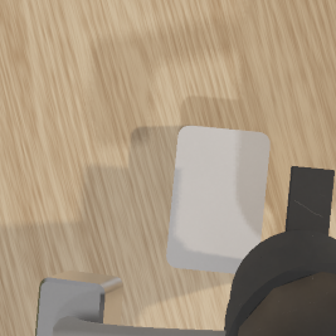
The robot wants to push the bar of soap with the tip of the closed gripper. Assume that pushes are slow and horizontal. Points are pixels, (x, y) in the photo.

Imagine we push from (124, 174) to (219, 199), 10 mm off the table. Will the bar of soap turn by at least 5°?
No.
